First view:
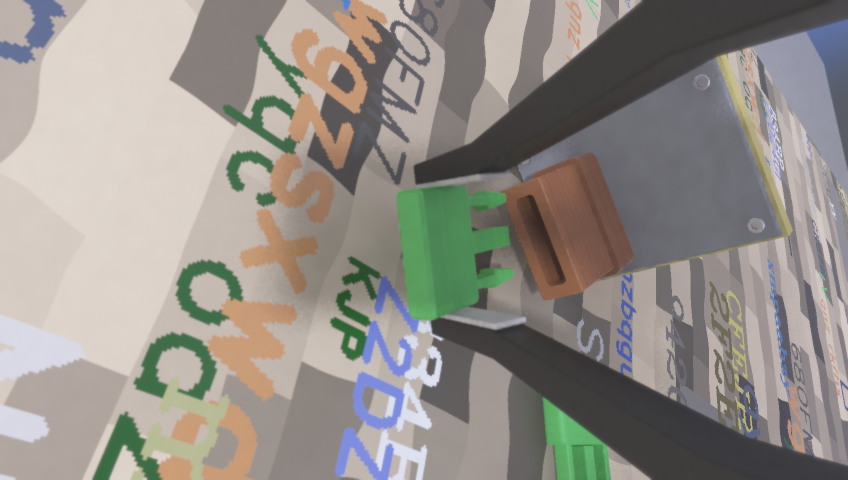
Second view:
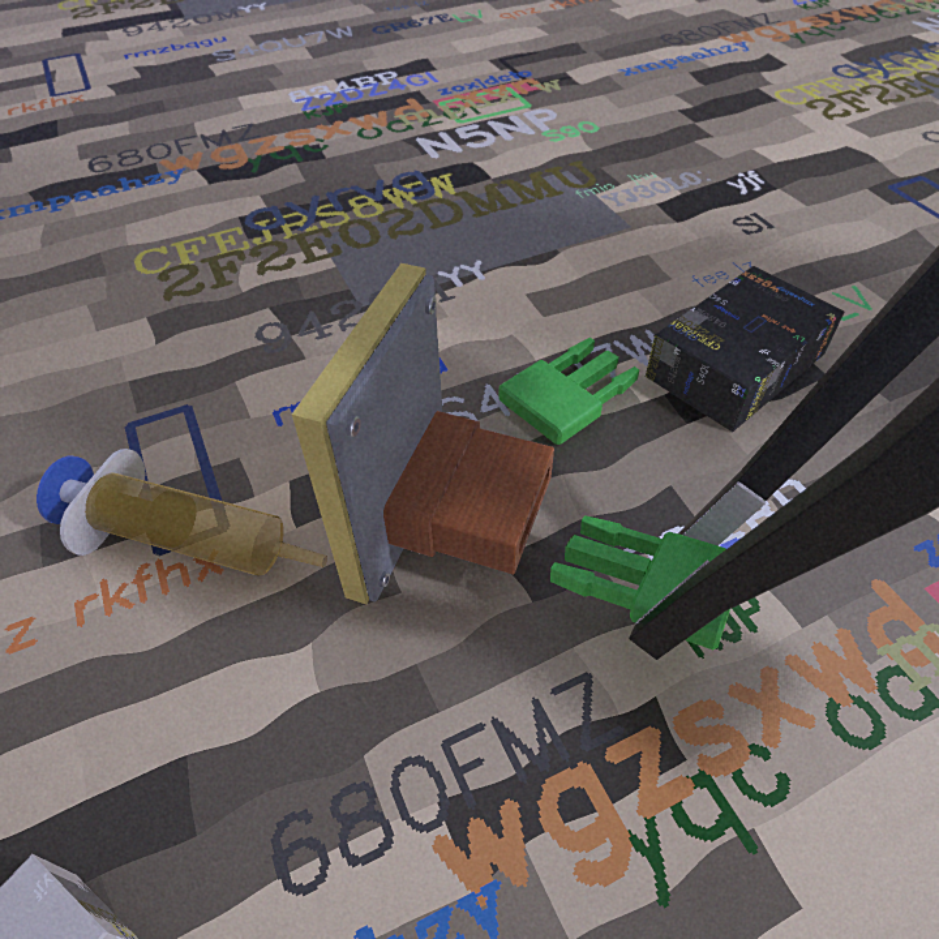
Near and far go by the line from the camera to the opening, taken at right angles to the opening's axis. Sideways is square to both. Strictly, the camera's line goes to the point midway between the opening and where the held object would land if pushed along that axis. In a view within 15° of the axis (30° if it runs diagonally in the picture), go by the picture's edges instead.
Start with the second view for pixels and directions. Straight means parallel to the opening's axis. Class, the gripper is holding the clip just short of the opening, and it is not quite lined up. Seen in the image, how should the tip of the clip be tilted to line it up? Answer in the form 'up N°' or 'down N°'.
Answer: down 2°
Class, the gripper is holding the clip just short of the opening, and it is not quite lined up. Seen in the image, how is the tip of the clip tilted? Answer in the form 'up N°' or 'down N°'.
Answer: up 2°
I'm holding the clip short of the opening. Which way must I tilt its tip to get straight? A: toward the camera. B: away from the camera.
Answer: A
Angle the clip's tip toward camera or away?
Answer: toward
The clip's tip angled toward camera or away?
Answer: away
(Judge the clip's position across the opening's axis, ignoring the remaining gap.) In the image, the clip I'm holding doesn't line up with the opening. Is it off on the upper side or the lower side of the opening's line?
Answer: lower
